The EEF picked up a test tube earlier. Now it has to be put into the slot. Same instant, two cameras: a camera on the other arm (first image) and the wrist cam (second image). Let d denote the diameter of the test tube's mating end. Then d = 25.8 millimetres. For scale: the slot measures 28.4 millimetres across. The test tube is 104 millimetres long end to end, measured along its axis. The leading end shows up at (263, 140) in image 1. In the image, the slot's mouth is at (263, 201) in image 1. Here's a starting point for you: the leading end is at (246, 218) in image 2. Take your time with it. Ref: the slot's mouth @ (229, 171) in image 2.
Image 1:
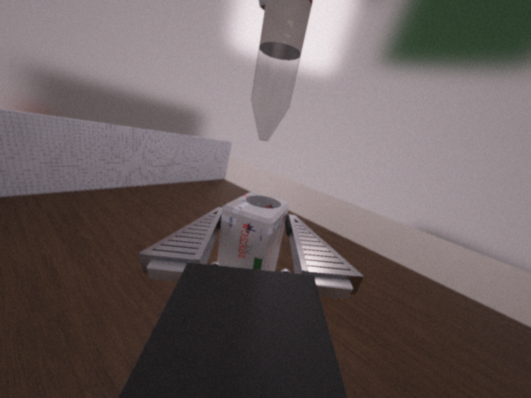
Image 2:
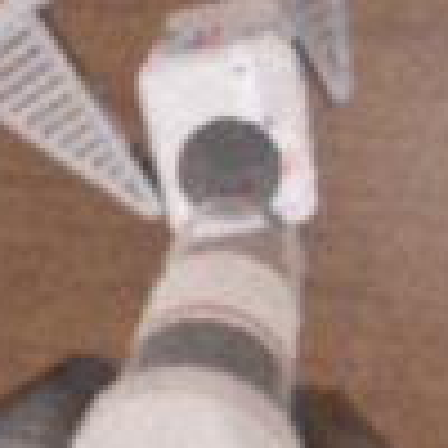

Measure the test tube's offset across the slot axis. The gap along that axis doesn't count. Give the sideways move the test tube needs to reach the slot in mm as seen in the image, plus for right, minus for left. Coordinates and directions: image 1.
+7.0 mm
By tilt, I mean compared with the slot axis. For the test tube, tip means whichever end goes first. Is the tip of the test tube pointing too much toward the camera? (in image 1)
No
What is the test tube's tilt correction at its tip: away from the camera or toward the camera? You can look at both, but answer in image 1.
The tip needs 2° toward the camera.
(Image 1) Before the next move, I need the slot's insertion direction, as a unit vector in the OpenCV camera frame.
[-0.14, 0.93, 0.34]
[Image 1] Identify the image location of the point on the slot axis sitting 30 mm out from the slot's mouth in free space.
(269, 163)
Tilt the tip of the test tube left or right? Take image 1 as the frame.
Right
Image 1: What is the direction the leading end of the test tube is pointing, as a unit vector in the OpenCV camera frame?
[-0.18, 0.91, 0.37]
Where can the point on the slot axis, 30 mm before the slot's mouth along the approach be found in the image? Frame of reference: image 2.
(223, 211)
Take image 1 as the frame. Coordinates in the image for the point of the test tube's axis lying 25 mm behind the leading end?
(270, 101)
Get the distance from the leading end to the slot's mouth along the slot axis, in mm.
45.4
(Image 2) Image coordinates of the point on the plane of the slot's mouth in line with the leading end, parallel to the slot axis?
(251, 156)
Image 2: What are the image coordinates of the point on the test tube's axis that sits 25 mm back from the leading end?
(235, 262)
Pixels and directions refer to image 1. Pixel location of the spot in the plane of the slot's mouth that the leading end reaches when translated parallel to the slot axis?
(254, 200)
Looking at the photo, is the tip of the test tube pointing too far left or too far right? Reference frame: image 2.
It's pointing too far right.
